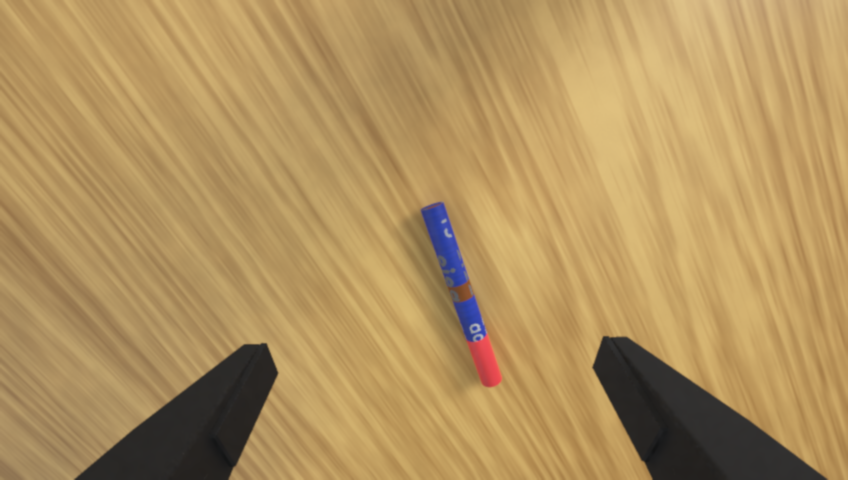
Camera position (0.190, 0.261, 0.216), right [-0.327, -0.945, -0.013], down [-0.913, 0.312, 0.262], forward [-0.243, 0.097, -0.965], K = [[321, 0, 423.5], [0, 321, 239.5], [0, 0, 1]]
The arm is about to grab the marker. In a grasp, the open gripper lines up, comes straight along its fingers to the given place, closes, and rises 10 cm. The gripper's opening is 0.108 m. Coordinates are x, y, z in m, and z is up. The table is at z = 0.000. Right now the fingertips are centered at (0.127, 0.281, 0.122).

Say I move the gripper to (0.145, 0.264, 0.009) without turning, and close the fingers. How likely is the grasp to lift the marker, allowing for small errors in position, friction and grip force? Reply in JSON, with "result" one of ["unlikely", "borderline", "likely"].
{"result": "borderline"}

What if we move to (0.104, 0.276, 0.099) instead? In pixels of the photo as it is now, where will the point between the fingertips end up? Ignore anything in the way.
(460, 363)

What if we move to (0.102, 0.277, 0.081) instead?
(457, 344)

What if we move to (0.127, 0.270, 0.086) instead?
(454, 298)

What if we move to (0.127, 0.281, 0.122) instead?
(432, 354)
